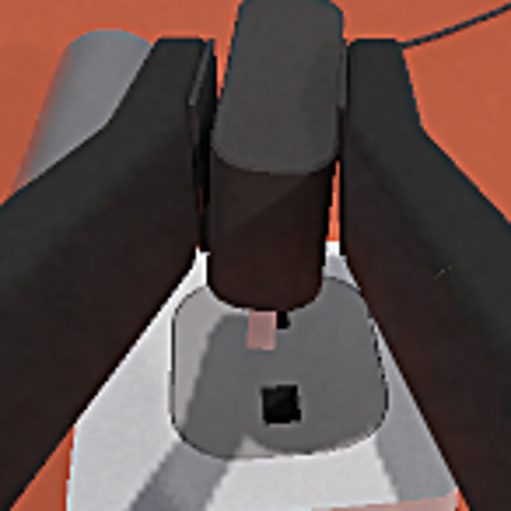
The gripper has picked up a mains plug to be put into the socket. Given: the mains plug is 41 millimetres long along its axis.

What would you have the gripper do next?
Swing the mains plug's tail end 4° to the left and 5° away from the viewer, pivoting on its bottom. Turn it 8° anticlockwise, as seen from its tail end. Shift the mains plug 1.2 mm to the right and 3.1 mm away from the viewer. Then guide it straight in.
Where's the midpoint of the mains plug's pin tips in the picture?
(267, 283)
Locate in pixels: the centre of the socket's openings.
(276, 356)
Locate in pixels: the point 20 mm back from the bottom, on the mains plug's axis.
(275, 186)
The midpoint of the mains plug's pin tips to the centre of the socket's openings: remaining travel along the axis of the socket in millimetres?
18.4 mm
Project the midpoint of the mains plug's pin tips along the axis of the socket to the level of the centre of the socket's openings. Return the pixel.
(269, 369)
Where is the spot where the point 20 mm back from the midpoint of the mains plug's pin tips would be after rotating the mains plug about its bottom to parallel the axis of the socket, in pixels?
(265, 179)
